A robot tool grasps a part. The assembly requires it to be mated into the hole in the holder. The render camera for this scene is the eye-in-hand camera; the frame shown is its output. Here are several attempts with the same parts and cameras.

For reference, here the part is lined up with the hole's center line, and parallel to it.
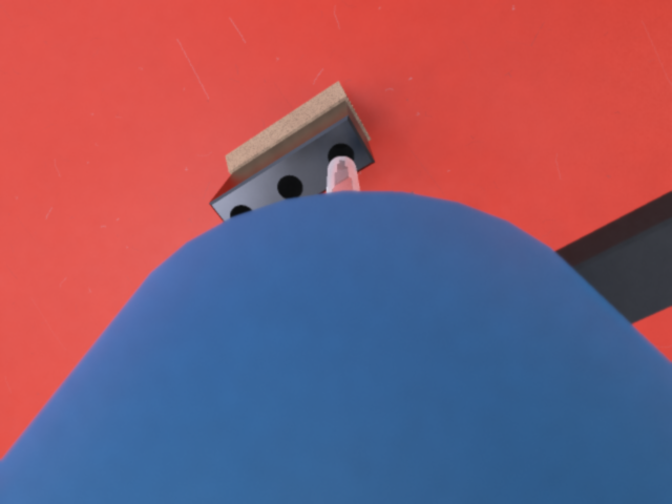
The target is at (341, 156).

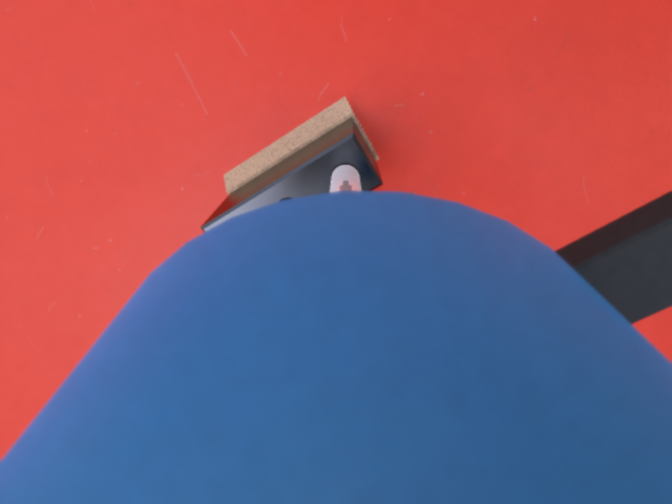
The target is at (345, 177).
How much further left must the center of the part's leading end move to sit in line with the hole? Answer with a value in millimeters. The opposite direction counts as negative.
0.1
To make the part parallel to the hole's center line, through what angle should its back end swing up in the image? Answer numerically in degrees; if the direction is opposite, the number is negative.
0

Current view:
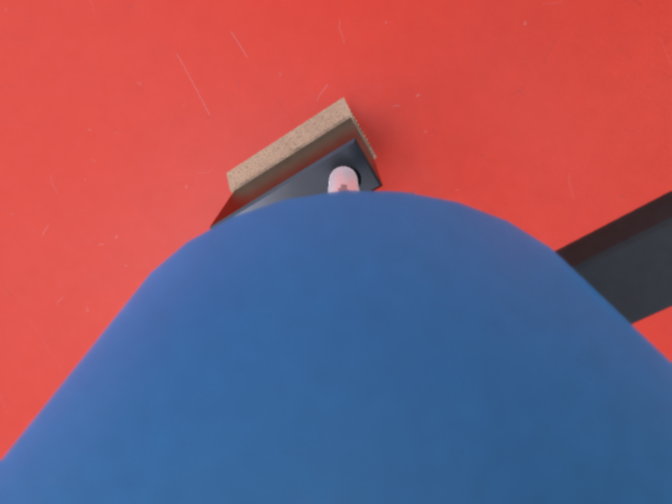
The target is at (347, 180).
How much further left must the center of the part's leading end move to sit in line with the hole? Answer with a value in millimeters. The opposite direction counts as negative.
-2.1
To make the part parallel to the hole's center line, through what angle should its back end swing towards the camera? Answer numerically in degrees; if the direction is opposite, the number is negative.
-3

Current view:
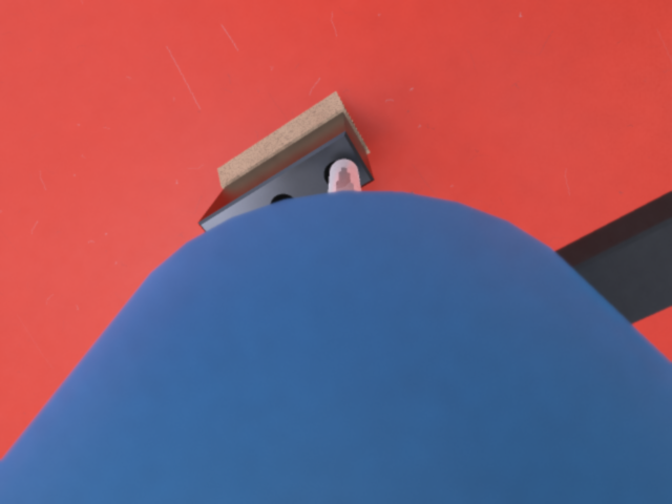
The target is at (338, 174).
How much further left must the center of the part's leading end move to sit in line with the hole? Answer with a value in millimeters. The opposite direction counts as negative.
3.1
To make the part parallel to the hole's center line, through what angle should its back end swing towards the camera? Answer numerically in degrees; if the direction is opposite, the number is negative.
-1

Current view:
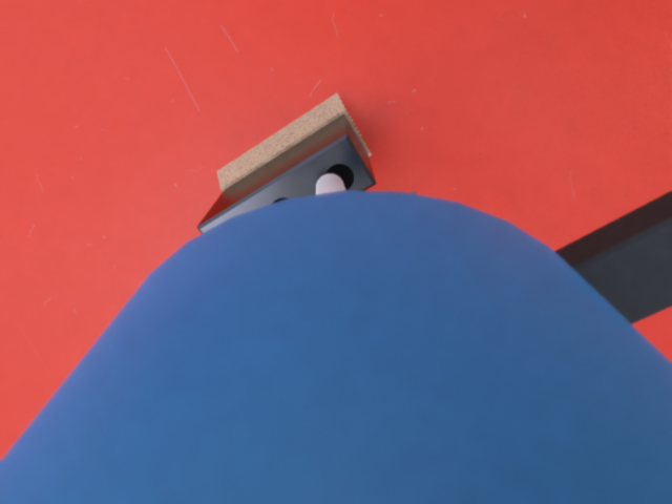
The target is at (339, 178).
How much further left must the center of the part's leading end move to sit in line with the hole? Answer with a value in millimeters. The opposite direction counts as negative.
-4.9
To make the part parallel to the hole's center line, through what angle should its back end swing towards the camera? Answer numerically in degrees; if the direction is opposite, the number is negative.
-5

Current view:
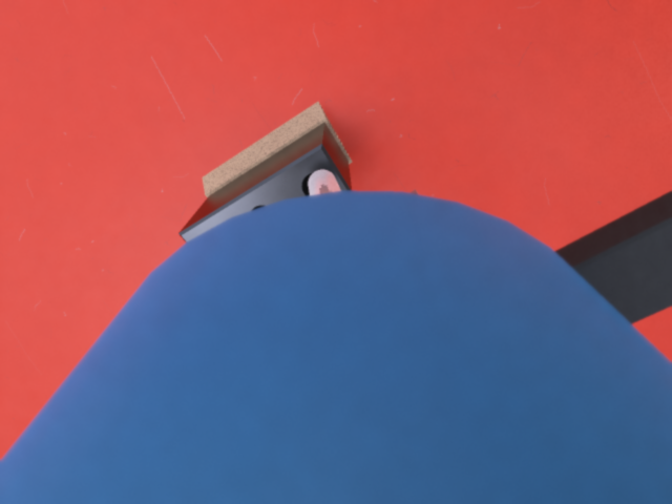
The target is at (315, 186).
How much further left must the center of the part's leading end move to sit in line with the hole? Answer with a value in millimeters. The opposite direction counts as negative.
3.1
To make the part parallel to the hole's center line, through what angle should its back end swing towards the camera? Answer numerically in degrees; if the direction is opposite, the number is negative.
-4

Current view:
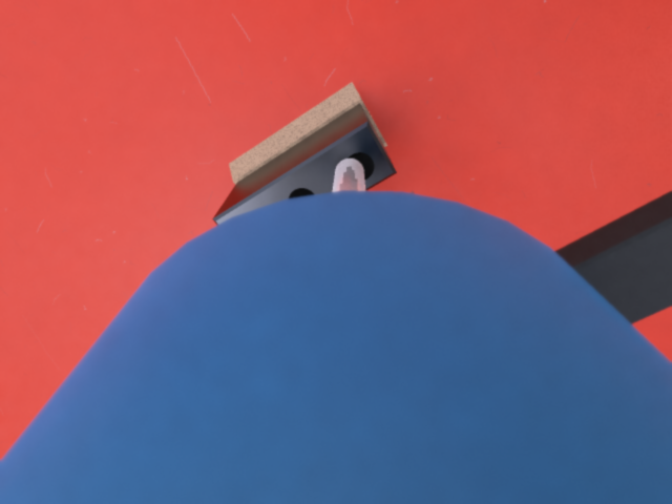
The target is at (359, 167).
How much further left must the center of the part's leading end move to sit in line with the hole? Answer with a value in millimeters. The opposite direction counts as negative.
-5.2
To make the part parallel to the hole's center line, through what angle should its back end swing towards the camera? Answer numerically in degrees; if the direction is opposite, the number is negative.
-1

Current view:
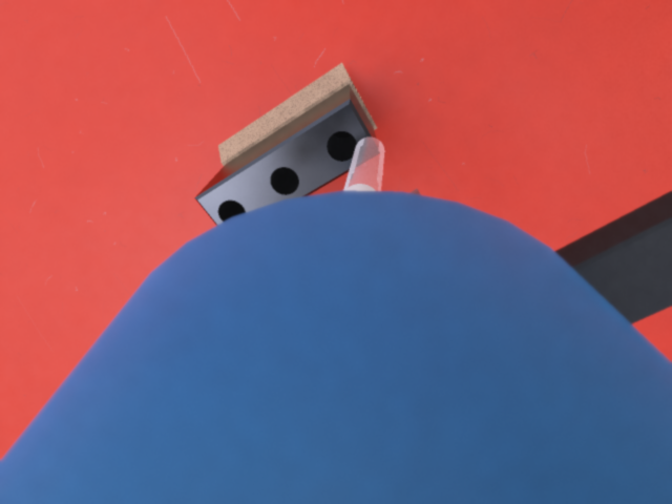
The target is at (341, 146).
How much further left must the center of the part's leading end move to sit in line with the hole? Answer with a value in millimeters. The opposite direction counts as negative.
13.5
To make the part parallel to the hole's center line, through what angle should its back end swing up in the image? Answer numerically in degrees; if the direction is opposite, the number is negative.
5
